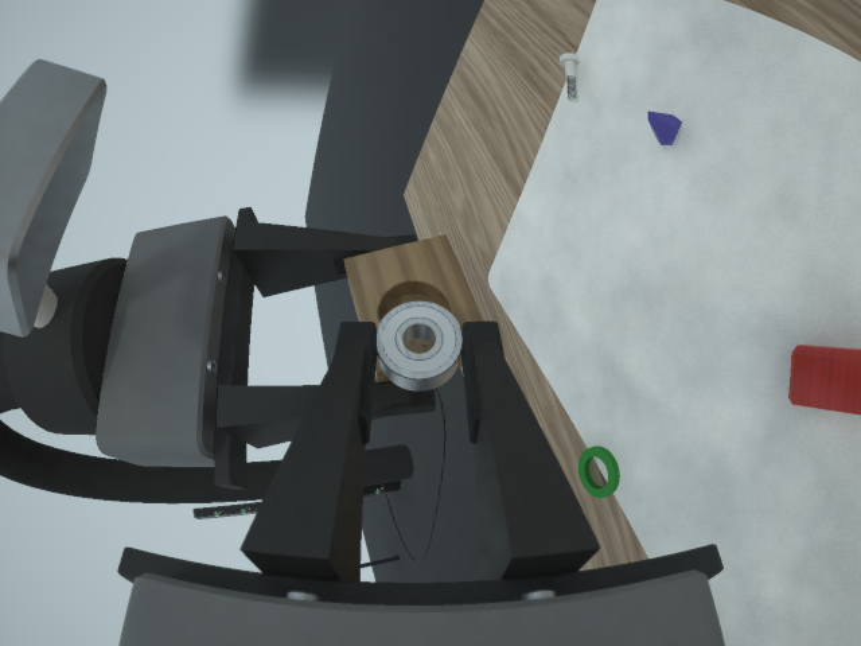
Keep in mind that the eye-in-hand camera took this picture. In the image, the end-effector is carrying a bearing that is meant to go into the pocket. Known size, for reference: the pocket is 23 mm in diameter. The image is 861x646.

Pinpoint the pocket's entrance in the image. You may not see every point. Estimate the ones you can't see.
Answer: (414, 311)
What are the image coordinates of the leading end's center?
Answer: (419, 352)
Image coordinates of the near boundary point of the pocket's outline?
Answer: (412, 345)
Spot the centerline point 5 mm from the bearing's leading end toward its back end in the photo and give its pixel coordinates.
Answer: (419, 344)
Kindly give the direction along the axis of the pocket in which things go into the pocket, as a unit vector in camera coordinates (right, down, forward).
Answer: [-0.06, 0.45, 0.89]
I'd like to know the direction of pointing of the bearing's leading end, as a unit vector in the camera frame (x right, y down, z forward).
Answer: [-0.02, 0.46, 0.89]
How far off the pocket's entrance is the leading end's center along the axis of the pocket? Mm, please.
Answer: 12 mm
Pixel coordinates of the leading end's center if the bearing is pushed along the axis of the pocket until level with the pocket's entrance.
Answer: (417, 368)
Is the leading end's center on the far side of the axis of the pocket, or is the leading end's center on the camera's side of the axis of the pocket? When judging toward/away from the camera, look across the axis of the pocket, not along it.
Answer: Camera's side
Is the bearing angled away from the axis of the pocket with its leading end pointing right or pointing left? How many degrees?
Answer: Right, 2.1°
